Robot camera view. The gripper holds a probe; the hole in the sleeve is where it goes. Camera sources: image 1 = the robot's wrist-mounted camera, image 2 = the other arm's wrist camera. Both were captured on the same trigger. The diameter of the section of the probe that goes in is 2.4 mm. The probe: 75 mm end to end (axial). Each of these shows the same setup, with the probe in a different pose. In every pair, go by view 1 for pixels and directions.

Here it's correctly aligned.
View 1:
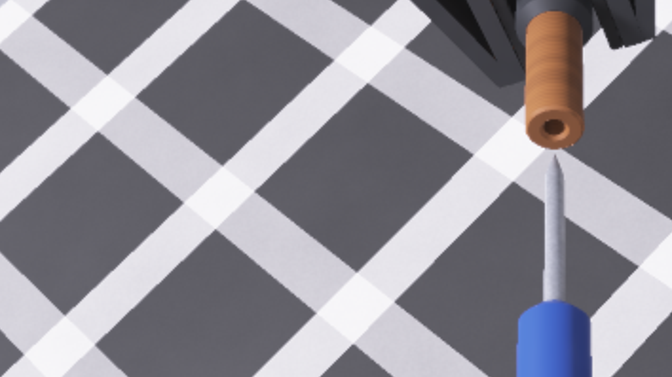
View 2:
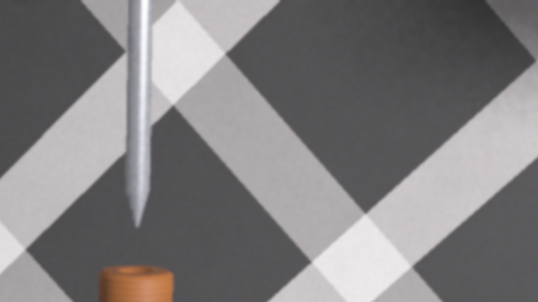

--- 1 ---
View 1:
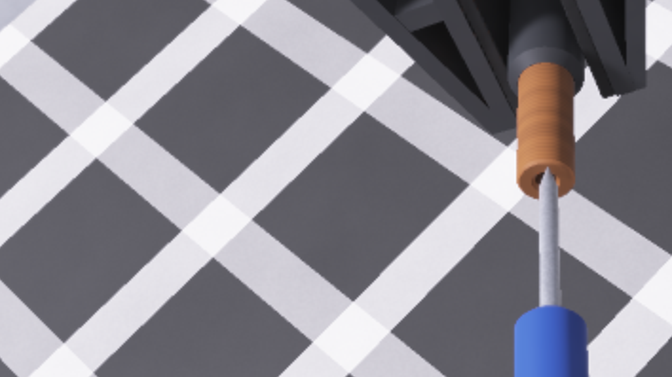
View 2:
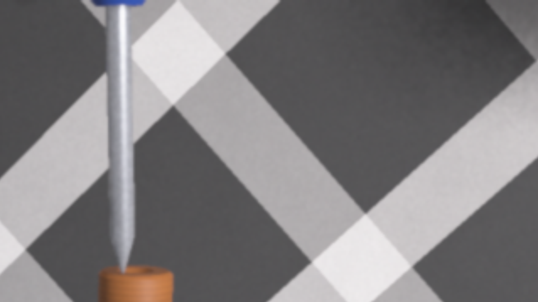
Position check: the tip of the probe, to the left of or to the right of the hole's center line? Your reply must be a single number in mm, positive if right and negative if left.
0.3

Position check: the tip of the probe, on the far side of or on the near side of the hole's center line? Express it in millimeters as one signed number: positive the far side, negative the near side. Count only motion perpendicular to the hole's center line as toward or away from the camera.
-2.8
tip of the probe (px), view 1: (548,168)
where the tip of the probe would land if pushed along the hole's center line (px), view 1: (548,167)

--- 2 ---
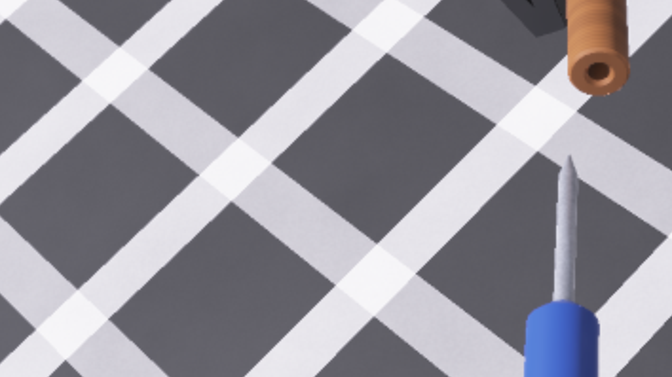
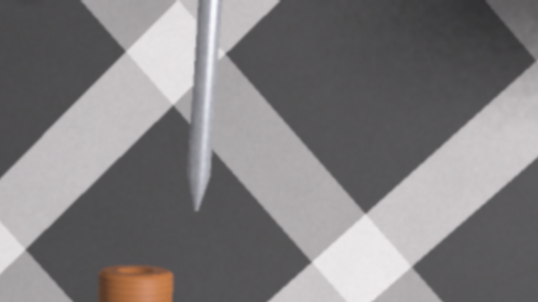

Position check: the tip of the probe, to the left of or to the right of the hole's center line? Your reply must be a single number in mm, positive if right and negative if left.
-3.9

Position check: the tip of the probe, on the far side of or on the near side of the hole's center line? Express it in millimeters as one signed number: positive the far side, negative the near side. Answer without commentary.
8.2
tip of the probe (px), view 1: (569,155)
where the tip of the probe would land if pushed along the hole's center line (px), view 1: (568,124)
